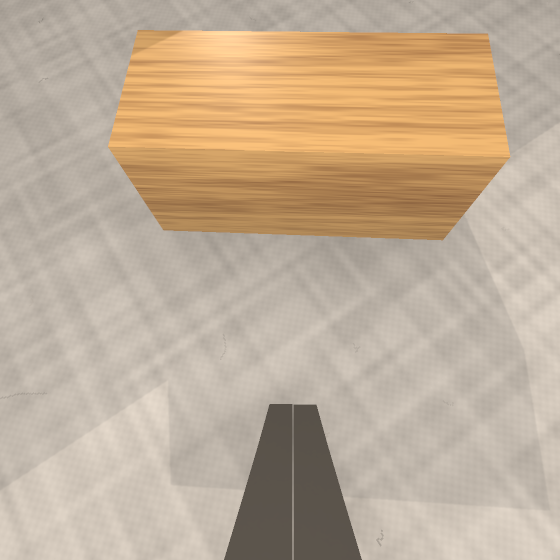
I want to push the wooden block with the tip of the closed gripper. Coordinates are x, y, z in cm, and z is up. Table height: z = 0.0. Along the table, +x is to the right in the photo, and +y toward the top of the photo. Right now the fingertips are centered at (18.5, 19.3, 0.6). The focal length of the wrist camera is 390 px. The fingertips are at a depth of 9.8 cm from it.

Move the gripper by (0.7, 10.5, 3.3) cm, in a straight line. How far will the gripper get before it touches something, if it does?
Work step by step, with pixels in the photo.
Path of the gripper's tip: (292, 423) to (316, 1)
Height above the table: 0.6 cm to 3.9 cm
After 5.5 cm, a finger hits the wooden block at (328, 178).
Answer: About 5.5 cm
